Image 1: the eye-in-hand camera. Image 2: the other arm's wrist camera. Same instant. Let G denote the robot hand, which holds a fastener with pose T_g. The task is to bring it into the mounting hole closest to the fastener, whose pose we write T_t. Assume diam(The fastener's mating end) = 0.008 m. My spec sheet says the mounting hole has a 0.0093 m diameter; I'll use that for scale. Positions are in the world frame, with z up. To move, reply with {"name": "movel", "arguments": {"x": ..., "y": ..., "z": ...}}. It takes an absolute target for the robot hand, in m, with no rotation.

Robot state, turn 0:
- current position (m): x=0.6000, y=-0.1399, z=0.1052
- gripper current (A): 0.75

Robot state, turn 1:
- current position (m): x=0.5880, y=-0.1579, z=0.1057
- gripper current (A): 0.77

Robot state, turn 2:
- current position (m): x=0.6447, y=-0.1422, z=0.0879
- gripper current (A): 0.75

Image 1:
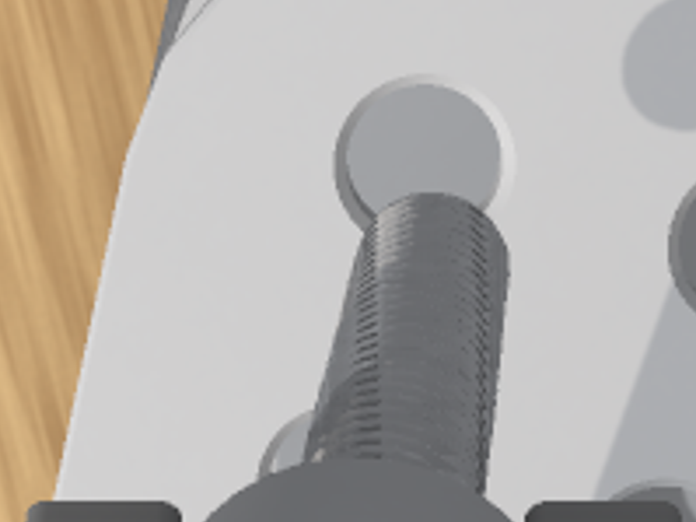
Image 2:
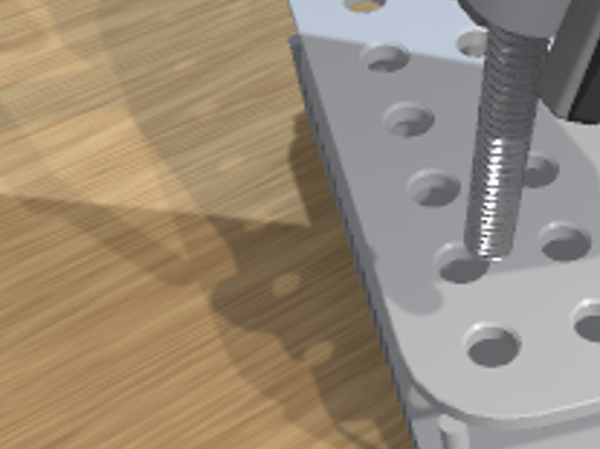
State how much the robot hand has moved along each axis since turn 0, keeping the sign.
x=0.0447, y=-0.0023, z=-0.0173
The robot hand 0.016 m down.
{"name": "movel", "arguments": {"x": 0.6447, "y": -0.1422, "z": 0.0719}}
